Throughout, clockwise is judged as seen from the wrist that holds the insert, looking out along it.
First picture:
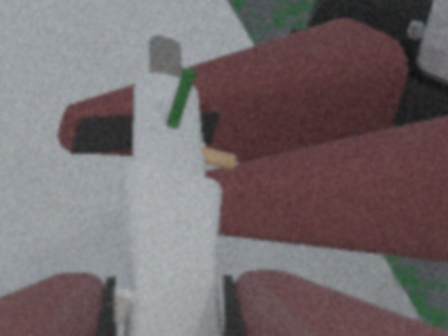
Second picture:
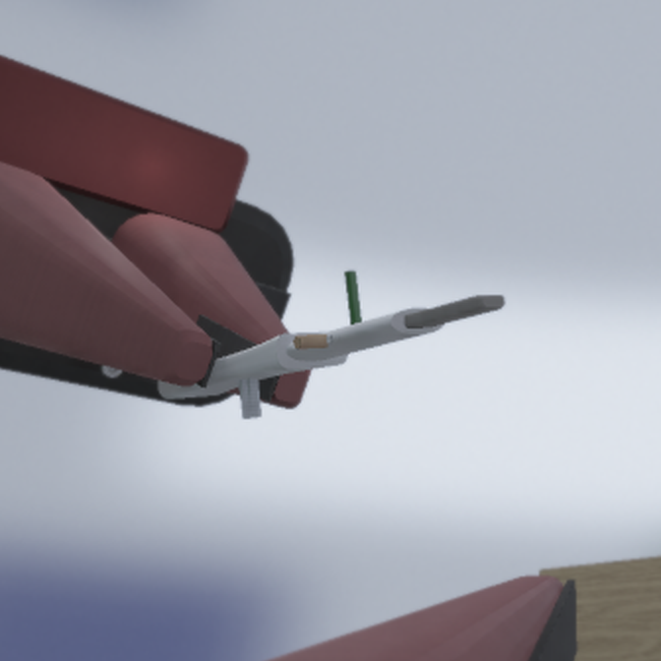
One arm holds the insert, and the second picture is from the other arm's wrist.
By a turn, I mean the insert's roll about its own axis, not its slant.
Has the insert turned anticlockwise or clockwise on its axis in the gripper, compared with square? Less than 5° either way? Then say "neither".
Clockwise

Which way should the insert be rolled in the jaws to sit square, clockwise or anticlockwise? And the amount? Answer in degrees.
Anticlockwise, 17.1°
